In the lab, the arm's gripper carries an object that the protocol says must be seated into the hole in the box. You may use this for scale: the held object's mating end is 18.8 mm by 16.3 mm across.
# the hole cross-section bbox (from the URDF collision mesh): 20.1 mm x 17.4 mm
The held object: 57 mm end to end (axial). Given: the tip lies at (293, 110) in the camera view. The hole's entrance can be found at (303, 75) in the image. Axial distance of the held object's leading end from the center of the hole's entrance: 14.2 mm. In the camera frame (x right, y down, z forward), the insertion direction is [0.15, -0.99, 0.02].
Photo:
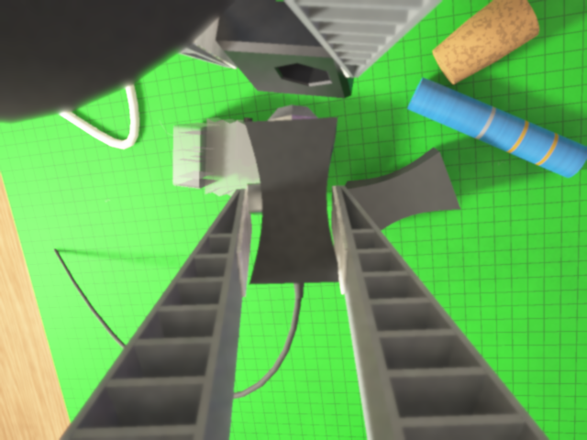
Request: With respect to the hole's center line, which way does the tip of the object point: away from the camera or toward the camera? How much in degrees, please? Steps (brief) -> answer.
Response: If it were straight, the object would be seen about 75° from end-on
It's seen about 73° from end-on
Its back end leans 75 - 73 = 2° toward the camera, so its tip points away from the camera
=> Away, 2°

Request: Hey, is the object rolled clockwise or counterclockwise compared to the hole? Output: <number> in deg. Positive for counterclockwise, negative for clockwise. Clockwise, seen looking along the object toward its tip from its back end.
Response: -8

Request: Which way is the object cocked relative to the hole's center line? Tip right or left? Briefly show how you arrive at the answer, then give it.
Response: Tip at (293, 110)
50 mm back along its center line: (298, 259)
If it were straight, that would be at (270, 257)
The difference has a component of 28.0 px right
At about 3.02 px/mm, that's 28.0 / 3.02 = 9.3 mm
Its back end leans asin(9.3 / 50) = 11° that way, so its tip points left
=> Left

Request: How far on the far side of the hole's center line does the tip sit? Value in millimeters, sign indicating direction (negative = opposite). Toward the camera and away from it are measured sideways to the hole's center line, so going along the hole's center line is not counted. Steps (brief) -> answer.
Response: Tip at (293, 110), hole at (303, 75)
Gap along the axis ≈ 14.2 mm
Pushed straight in, it lands at (299, 68)
Its miss has a component of 6.0 px toward the camera
Scale that way ≈ 1.05 px/mm
Offset = 6.0 / 1.05 = 5.7 mm
=> -5.7
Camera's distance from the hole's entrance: 16.1 cm
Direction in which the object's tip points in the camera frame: [-0.03, -1.00, 0.06]
